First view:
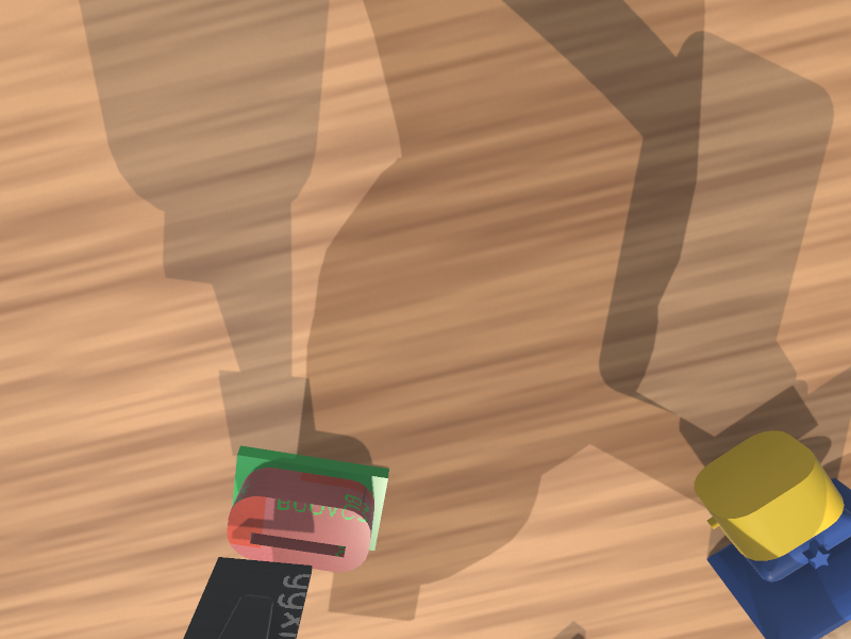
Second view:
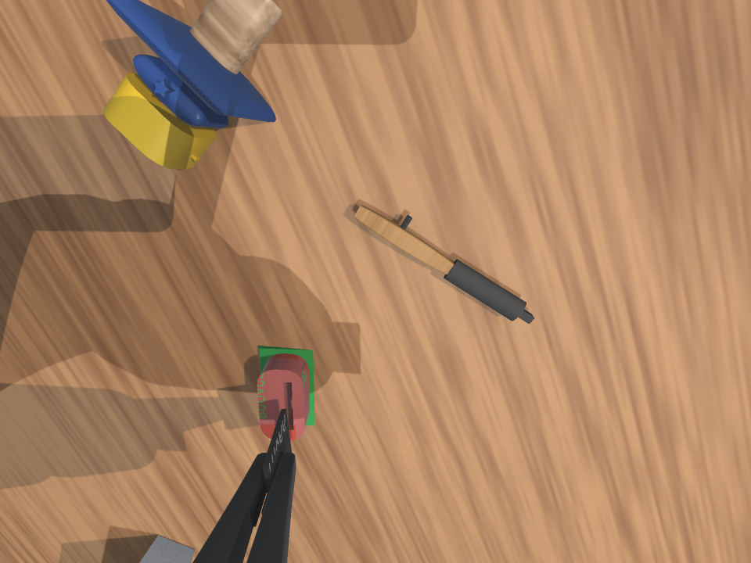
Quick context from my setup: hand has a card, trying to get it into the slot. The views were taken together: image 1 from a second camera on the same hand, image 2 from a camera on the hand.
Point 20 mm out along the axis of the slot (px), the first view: (282, 598)
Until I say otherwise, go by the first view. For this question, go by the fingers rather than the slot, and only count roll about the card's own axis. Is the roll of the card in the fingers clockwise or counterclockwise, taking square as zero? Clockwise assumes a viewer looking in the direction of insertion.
Counterclockwise
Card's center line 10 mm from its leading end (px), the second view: (282, 448)
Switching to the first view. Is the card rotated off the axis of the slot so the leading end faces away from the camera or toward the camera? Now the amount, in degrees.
Toward, 1°
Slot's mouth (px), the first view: (297, 545)
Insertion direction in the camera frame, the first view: [0.00, -0.33, 0.94]
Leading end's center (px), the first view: (265, 563)
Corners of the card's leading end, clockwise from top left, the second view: (281, 408), (286, 408), (292, 453), (287, 453)
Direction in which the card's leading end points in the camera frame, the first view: [0.00, -0.35, 0.94]
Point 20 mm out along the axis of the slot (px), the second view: (278, 437)
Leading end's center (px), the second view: (286, 431)
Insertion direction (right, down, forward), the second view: [0.00, -0.33, 0.94]
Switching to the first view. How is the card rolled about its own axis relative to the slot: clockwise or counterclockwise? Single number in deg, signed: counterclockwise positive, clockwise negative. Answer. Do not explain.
4
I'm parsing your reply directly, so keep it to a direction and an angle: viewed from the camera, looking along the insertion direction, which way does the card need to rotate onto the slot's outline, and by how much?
clockwise 4°
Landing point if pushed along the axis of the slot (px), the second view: (290, 419)
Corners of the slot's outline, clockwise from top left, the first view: (251, 532), (345, 546), (343, 557), (249, 543)
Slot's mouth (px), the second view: (288, 406)
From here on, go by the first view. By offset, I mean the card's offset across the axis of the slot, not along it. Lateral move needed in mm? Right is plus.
6.6 mm
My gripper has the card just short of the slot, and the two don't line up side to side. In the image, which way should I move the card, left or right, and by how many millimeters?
Right, 6.6 mm
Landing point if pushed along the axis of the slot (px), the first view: (272, 543)
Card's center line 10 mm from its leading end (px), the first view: (256, 592)
